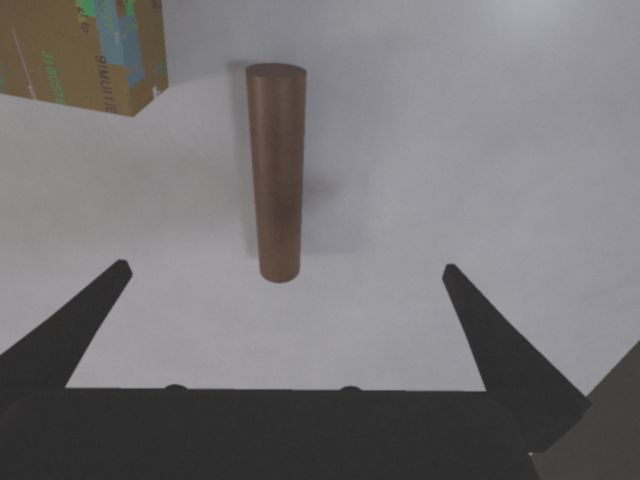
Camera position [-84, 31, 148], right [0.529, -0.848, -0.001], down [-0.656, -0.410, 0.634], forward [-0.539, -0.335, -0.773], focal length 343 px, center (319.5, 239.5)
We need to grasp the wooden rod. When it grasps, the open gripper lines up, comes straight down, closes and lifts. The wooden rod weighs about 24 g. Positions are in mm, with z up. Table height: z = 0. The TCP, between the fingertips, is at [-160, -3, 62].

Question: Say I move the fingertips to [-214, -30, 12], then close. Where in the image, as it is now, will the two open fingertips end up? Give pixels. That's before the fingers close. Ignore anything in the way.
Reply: [193, 282] and [385, 284]

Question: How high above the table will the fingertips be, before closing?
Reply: 12 mm

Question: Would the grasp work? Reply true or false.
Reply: false
